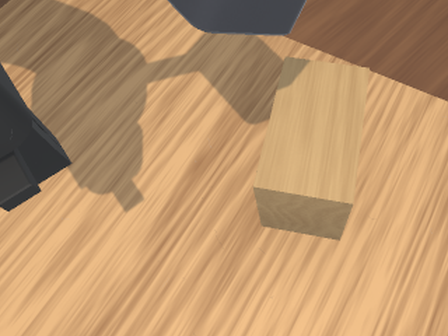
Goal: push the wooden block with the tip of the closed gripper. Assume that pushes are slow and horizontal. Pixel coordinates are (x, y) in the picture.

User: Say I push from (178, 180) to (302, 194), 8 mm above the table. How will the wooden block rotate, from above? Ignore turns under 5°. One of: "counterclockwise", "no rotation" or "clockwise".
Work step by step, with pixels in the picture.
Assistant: In the picture, it goes mostly right.
The center of mass is at (313, 150). Projected to the push's height, it's at (311, 166).
The push's line passes below the center of mass.
Pushing right, below the center of mass, turns it counterclockwise.
Answer: counterclockwise
